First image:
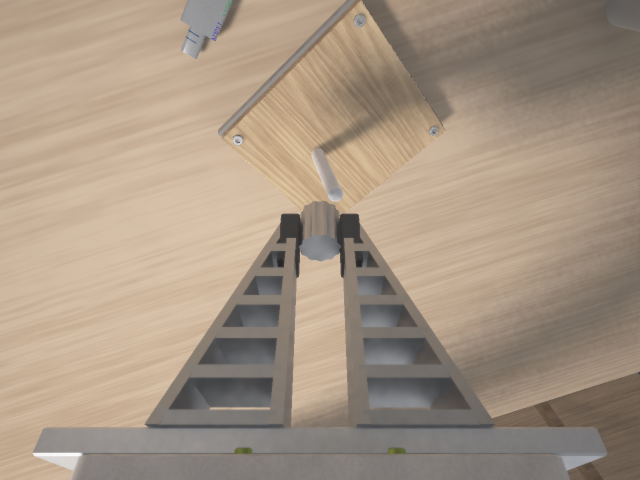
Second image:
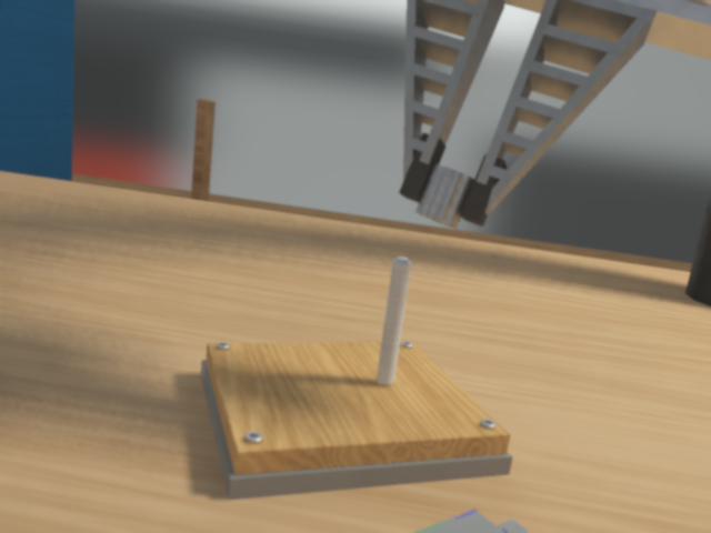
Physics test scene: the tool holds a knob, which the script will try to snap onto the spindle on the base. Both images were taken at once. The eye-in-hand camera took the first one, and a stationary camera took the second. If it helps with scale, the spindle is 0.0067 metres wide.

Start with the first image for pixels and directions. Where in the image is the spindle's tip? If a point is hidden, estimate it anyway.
x=336, y=196

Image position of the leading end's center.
x=320, y=214

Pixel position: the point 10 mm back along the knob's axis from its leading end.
x=320, y=233

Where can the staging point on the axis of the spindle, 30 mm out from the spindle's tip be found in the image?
x=354, y=235

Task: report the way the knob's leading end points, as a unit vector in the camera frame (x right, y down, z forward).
[0.00, -0.76, 0.65]

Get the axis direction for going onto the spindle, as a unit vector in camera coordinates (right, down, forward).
[-0.18, -0.57, 0.80]

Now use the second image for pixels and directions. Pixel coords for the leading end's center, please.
x=435, y=220

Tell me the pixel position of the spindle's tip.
x=402, y=258

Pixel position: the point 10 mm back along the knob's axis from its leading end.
x=447, y=192

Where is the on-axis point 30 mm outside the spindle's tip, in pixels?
x=415, y=172

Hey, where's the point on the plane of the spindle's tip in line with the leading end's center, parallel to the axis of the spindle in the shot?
x=429, y=264

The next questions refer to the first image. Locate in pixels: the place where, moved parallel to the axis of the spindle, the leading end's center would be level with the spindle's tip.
x=313, y=195

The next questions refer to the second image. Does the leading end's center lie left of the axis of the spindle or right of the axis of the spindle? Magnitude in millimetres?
9.2 mm right

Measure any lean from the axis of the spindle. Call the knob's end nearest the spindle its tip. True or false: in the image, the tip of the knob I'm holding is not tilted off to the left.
False

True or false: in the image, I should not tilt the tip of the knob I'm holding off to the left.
True

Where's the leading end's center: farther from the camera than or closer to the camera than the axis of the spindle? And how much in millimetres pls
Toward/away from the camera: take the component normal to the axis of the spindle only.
3.7 mm closer

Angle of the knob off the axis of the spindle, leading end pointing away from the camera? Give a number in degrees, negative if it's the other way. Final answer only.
-11

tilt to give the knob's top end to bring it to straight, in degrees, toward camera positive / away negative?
+11°
